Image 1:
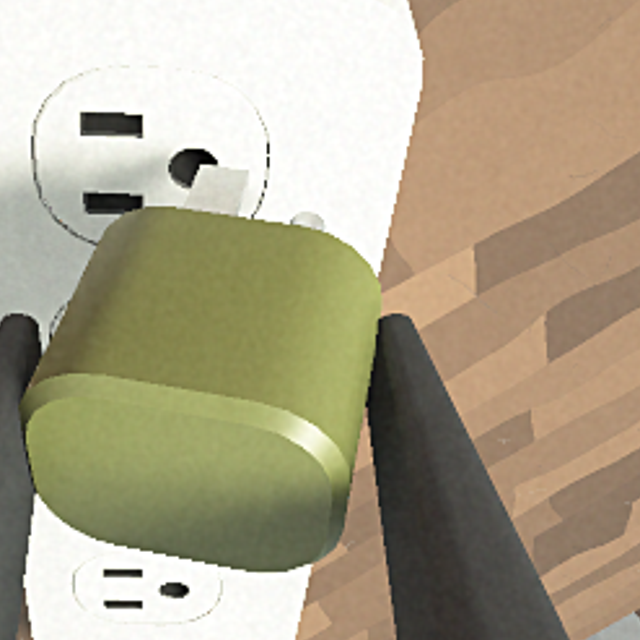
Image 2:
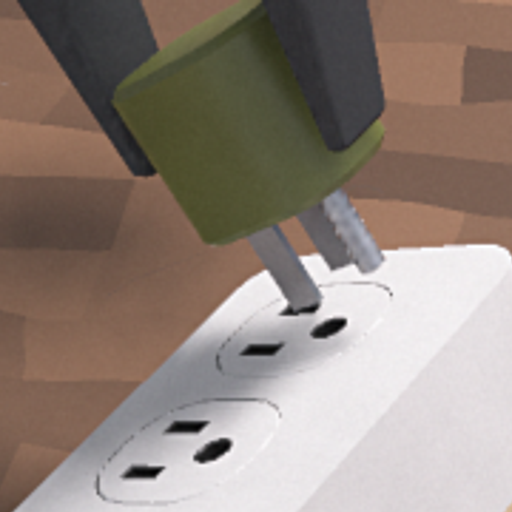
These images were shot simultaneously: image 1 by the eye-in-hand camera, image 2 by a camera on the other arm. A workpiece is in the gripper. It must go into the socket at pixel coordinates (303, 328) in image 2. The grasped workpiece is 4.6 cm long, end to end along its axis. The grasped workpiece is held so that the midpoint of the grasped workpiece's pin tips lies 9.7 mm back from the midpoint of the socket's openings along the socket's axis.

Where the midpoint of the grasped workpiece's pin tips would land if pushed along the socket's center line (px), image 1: (261, 172)
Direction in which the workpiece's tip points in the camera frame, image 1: [0.23, -0.71, 0.66]
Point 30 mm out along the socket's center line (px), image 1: (140, 321)
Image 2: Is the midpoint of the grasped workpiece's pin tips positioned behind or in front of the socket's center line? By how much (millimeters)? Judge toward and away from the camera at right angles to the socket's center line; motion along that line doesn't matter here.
10.6 mm in front
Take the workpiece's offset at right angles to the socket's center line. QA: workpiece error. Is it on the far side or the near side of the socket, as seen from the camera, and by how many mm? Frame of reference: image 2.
Near side, 10.6 mm
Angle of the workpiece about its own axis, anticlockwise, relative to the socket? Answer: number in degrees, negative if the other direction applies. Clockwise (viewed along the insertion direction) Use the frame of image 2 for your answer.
3
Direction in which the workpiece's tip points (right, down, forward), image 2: [0.53, 0.76, 0.38]
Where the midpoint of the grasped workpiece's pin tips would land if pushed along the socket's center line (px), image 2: (370, 327)
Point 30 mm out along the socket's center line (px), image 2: (236, 175)
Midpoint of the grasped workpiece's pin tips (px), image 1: (263, 217)
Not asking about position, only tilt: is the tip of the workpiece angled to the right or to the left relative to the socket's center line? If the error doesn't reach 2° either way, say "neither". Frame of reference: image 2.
Right
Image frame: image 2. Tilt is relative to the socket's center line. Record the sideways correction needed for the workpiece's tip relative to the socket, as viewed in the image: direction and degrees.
Left, 9°
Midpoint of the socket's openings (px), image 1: (150, 167)
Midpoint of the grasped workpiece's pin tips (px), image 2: (349, 277)
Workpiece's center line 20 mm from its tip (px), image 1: (231, 320)
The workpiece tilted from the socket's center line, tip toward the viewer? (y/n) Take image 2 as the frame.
Yes
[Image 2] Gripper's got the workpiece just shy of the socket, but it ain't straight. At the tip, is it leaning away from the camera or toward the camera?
Toward
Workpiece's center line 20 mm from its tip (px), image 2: (285, 175)
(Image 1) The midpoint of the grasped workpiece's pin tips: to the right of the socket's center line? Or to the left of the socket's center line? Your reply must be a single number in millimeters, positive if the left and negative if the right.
-15.0
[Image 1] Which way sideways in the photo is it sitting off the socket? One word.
right
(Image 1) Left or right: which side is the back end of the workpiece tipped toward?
Left
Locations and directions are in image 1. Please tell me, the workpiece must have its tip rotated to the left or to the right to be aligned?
To the left.
